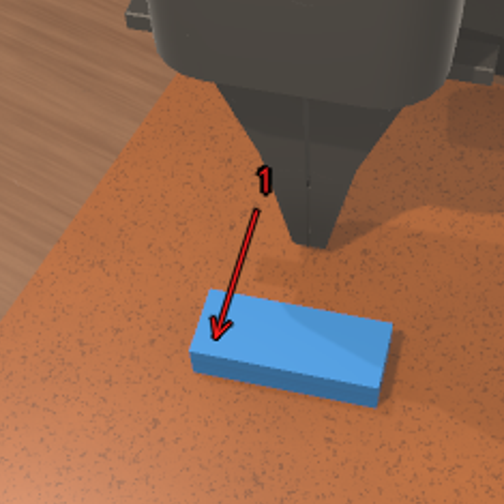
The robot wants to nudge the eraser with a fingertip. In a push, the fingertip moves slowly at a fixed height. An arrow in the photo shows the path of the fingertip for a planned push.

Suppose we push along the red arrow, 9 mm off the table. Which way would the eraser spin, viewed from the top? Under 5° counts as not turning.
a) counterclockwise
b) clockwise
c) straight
a
